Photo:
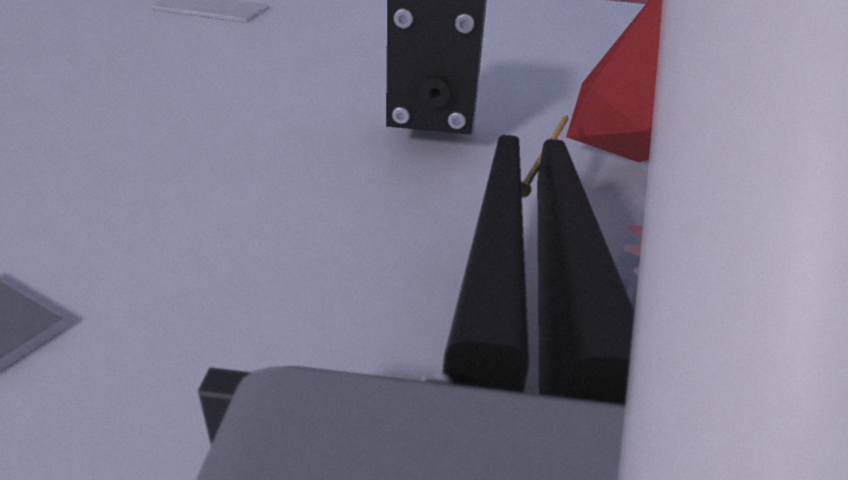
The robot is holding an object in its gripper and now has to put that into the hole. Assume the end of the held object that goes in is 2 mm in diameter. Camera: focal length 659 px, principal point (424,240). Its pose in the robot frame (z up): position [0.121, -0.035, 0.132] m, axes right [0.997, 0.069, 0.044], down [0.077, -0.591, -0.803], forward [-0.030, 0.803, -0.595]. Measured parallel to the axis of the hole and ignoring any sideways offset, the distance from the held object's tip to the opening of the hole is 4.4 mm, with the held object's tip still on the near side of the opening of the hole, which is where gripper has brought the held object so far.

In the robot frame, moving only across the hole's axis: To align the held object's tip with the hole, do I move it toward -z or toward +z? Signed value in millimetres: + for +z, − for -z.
1.4

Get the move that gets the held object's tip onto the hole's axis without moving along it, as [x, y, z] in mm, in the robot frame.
[-44.2, 2.1, 1.4]

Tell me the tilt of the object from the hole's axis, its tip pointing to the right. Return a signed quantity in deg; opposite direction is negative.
17

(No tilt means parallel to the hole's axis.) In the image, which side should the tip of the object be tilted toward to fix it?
Left

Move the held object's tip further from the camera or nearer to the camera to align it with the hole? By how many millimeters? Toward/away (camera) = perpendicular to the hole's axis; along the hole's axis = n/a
nearer, 4.2 mm

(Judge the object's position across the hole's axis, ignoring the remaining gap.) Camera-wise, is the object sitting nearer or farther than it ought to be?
farther

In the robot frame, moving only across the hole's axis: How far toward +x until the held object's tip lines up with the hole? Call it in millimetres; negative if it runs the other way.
-44.2

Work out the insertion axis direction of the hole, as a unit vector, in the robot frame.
[0.05, 1.00, 0.00]

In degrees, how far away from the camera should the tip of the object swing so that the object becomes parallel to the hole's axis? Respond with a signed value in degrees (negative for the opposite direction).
-1

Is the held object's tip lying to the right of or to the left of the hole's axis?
right

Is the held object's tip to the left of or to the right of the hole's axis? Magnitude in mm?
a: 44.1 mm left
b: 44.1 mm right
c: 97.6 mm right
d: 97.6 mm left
b

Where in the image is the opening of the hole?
(434,93)

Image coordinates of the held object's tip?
(567,115)

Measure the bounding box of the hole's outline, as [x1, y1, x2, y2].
[429, 88, 439, 98]

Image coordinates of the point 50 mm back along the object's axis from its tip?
(524,186)

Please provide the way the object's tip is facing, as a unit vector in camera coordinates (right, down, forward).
[0.39, -0.53, 0.75]

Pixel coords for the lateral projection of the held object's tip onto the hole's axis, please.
(433,98)

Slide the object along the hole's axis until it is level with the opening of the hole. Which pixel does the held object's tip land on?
(566,109)

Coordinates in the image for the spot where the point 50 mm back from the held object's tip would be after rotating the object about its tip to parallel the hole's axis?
(578,196)
